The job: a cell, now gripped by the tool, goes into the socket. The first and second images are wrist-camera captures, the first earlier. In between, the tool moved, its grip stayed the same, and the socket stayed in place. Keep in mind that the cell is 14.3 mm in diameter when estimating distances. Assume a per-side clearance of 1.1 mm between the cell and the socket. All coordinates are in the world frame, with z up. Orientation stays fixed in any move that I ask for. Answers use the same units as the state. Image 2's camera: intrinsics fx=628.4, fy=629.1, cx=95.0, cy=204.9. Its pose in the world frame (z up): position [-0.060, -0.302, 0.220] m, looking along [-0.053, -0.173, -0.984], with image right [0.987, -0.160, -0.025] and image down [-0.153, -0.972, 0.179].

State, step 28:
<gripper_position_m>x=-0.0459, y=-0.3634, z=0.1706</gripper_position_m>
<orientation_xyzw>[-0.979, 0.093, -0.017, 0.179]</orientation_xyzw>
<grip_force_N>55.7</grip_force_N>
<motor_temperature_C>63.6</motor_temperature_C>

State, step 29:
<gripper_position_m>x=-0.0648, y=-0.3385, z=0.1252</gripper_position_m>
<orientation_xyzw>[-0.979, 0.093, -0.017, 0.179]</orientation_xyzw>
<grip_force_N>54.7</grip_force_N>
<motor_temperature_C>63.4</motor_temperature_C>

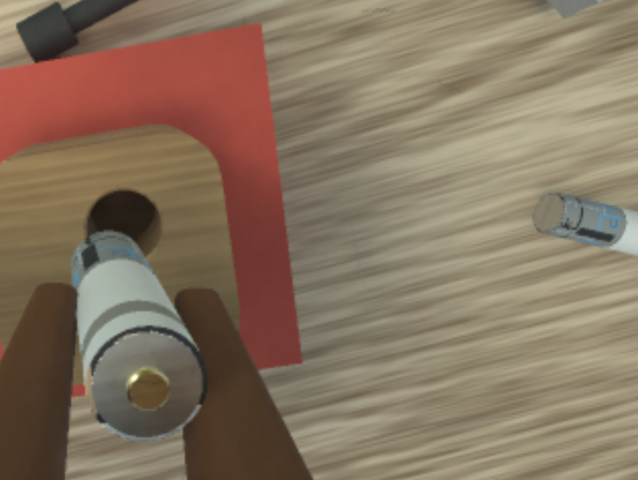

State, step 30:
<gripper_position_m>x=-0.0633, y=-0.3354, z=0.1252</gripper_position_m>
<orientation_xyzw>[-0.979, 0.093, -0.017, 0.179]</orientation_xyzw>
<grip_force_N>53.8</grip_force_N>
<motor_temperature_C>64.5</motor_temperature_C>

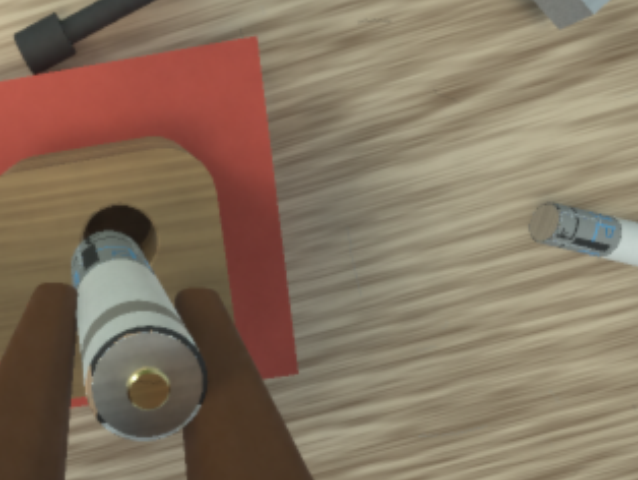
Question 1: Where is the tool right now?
x=-0.0633, y=-0.3354, z=0.1252
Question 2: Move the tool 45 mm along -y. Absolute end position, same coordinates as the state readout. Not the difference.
x=-0.0633, y=-0.3804, z=0.1252
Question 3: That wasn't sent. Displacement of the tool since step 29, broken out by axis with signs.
x=0.0015, y=0.0031, z=0.0000
